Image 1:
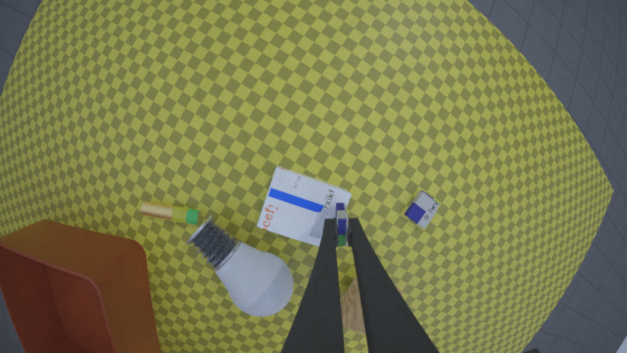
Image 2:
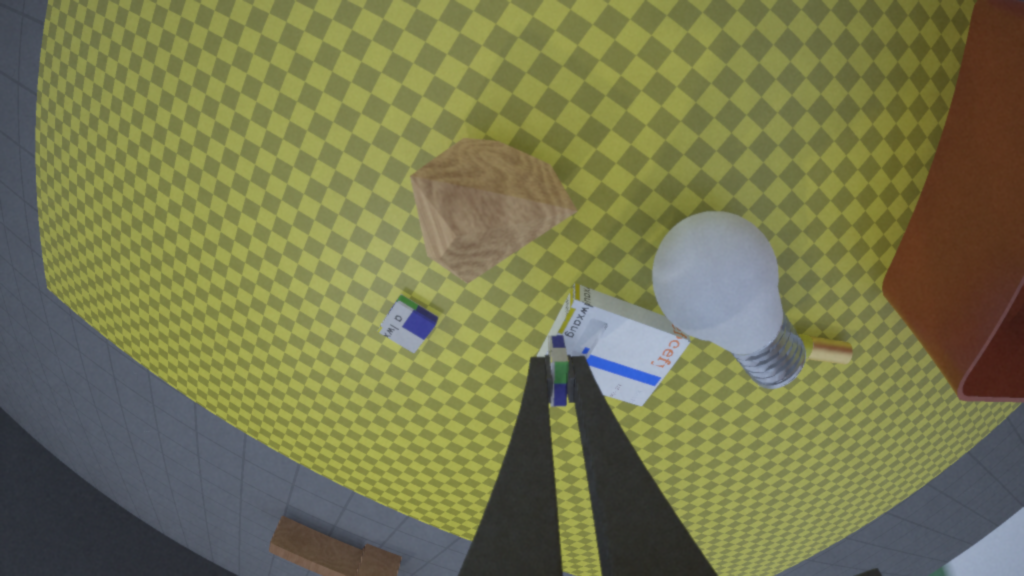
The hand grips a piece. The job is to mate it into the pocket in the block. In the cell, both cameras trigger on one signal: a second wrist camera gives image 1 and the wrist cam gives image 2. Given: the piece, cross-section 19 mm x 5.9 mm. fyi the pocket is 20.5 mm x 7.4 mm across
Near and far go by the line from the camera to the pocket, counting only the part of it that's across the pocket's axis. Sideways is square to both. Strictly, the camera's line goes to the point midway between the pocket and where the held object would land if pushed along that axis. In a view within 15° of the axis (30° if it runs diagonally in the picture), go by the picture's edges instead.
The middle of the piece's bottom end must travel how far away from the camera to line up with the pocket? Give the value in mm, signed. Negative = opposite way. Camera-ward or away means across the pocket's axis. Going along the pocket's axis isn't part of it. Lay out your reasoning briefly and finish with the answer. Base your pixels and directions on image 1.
Image 1: leading end at (340, 215), pocket at (319, 223)
Image 2: leading end at (555, 356), pocket at (589, 339)
Let g be the gap along the axis, d the offset away from image 1's camera, and s the offset to the right in image 1
s ≈ 14.2 mm
In image 1 it looks -1.0 mm out along the axis: 0.32 g + 0.94 d - 0.11 s = -1.0
In image 2 it looks 5.8 mm out along the axis: 0.64 g - 0.74 d + 0.22 s = 5.8
Solving: g = 3.5 mm, d = -0.6 mm
Answer: +0.6

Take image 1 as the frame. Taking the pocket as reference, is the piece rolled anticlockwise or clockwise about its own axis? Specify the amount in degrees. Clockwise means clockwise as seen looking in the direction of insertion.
21° anticlockwise

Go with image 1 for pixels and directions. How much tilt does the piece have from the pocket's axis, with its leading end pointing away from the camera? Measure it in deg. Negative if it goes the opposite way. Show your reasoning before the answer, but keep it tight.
If it were straight, the piece would be seen about 19° from end-on
It's seen about 29° from end-on
Its back end leans 29 - 19 = 10° further from the camera, so its leading end points nearer to the camera
Answer: -10

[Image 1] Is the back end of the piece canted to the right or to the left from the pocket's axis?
left
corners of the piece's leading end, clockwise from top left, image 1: (336, 202), (344, 202), (343, 227), (336, 227)
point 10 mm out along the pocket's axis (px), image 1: (321, 228)
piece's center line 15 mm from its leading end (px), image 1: (341, 227)
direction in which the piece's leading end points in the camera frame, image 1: [0.02, -0.36, 0.93]
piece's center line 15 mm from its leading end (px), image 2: (558, 375)
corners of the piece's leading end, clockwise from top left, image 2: (549, 335), (562, 335), (561, 375), (548, 375)
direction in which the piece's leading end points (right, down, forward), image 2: [0.02, -0.36, 0.93]
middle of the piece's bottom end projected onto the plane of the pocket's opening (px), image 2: (555, 350)
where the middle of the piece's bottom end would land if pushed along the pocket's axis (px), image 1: (339, 214)
